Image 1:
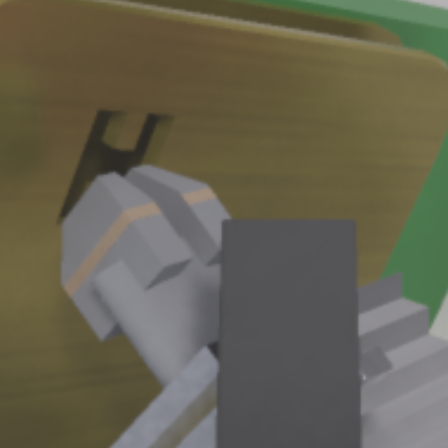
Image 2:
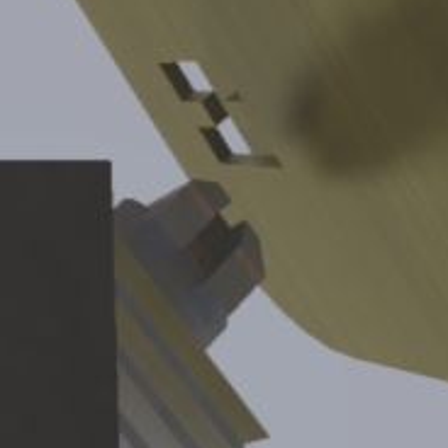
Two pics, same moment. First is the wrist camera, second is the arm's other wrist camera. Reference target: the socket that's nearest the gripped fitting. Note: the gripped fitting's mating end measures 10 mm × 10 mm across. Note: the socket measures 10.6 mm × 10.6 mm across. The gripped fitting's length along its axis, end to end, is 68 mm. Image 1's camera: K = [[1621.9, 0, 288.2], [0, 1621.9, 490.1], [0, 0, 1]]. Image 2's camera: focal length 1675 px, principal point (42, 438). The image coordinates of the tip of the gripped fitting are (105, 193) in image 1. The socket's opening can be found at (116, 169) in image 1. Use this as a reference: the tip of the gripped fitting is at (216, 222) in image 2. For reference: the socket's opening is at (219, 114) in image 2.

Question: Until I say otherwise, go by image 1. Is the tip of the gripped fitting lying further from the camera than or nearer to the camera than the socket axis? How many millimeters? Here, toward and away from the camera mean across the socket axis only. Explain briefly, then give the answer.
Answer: Image 1: tip at (105, 193), socket at (116, 169)
Image 2: tip at (216, 222), socket at (219, 114)
Let g be the gap along the axis, d the offset away from image 1's camera, and s the offset downward in image 1
s ≈ 2.1 mm
In image 1 it looks 0.2 mm out along the axis: 0.83 g + 0.56 d - 0.01 s = 0.2
In image 2 it looks 5.7 mm out along the axis: 0.92 g - 0.24 d - 0.3 s = 5.7
Solving: g = 5.0 mm, d = -7.1 mm
=> Nearer, 7.1 mm

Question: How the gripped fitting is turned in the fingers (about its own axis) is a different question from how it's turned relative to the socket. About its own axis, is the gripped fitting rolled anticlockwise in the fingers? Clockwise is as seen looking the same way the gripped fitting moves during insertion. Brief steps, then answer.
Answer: Across its tip, its midline runs from (88, 215) to (123, 170)
Square in the fingers, that would run from (104, 208) to (106, 177)
So it's rolled about 32° clockwise
=> No

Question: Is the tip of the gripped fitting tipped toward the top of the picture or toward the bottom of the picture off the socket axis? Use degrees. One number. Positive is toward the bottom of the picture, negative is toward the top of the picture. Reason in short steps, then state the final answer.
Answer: Tip at (105, 193)
10 mm back along its center line: (175, 292)
If it were straight, that would be at (195, 253)
The difference has a component of 44.0 px toward the bottom of the picture
At about 12.77 px/mm, that's 44.0 / 12.77 = 3.4 mm
Its back end leans asin(3.4 / 10) = 20° that way, so its tip points toward the top of the picture
=> -20

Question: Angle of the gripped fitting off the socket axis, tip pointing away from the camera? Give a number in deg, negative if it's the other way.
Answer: -13

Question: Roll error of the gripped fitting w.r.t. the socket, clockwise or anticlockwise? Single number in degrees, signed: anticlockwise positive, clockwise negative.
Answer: 11

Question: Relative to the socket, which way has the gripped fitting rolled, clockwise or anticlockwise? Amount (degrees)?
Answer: Anticlockwise, 11°
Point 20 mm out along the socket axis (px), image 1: (291, 284)
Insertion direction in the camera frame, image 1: [-0.75, -0.54, 0.39]
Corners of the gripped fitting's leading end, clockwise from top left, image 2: (175, 206), (218, 182), (259, 238), (215, 259)
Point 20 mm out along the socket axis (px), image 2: (39, 262)
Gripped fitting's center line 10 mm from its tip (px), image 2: (153, 286)
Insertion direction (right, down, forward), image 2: [0.75, -0.64, 0.19]
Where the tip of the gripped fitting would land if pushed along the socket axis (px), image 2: (260, 185)
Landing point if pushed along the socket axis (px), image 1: (61, 163)
